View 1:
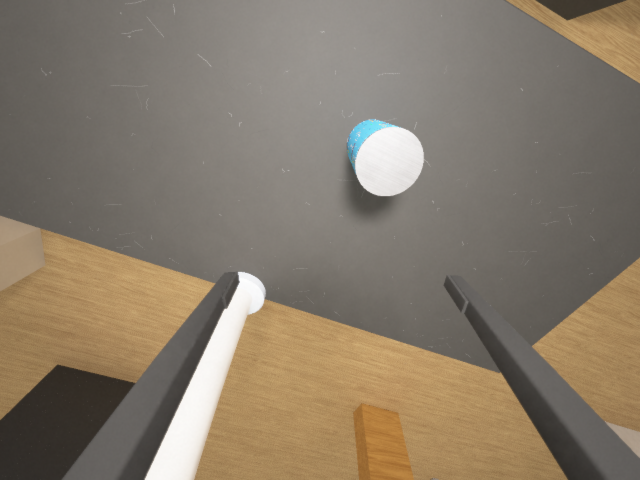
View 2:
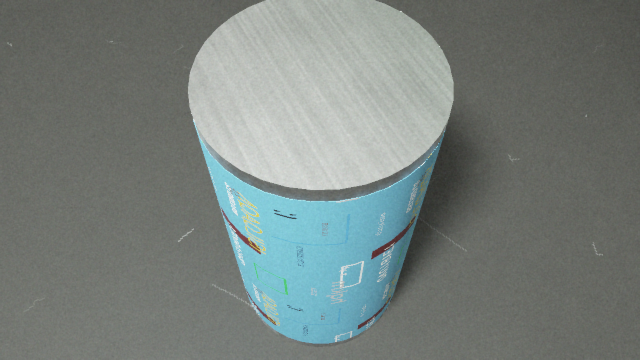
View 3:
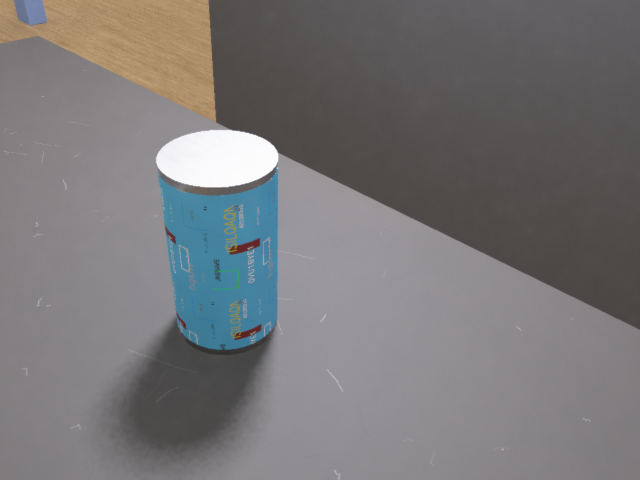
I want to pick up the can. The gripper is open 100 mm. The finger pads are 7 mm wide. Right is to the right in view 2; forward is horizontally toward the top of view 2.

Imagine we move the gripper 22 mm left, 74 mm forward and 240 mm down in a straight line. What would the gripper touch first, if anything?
Nothing
